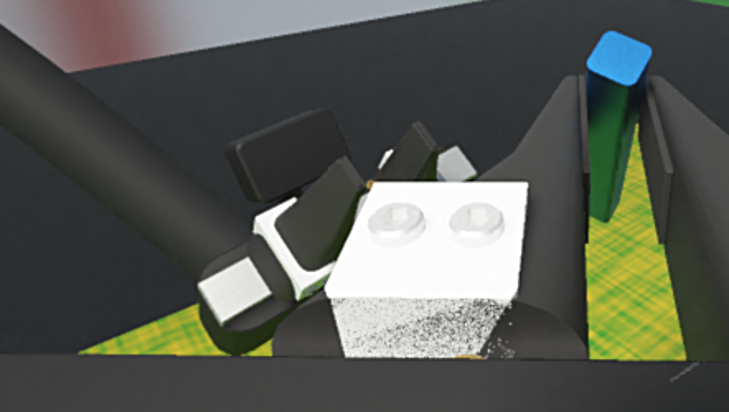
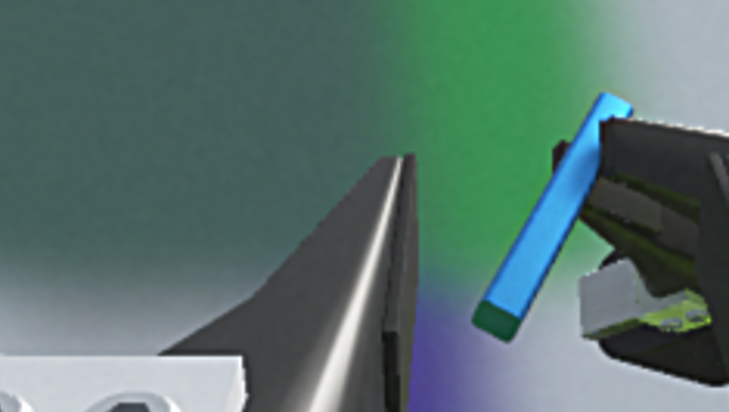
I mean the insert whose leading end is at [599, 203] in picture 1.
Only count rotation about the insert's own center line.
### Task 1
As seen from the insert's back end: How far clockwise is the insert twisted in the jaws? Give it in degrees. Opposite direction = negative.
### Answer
28
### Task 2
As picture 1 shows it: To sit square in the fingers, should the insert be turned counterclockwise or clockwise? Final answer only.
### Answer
Counterclockwise
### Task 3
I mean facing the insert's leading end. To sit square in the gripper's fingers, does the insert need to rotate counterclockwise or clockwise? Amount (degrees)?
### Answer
Clockwise, 28°
